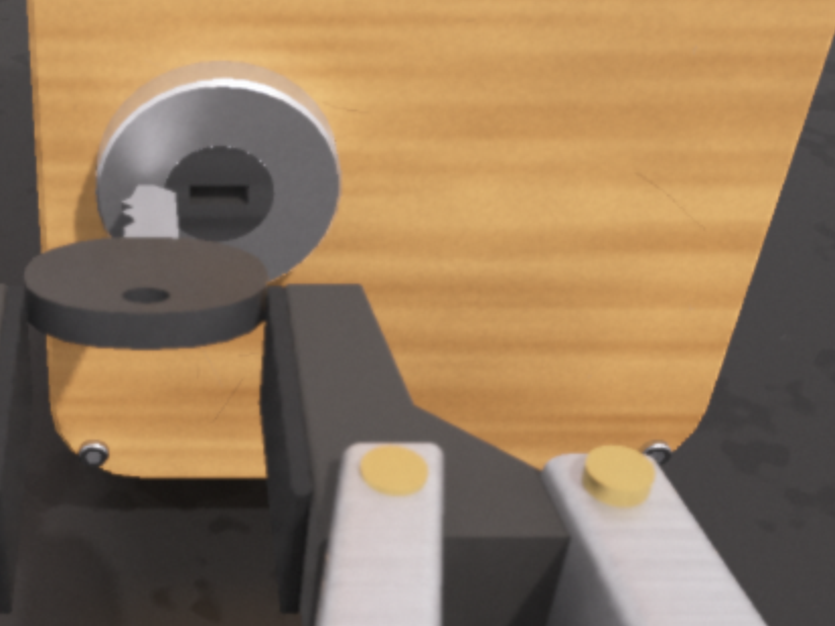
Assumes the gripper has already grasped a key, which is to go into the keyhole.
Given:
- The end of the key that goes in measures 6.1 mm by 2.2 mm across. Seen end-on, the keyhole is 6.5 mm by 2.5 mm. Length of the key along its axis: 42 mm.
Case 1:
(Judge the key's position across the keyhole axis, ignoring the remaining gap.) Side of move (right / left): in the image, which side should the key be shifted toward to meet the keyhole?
Right

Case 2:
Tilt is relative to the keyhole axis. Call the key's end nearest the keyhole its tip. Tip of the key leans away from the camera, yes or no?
Yes

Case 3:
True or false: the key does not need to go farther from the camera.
False
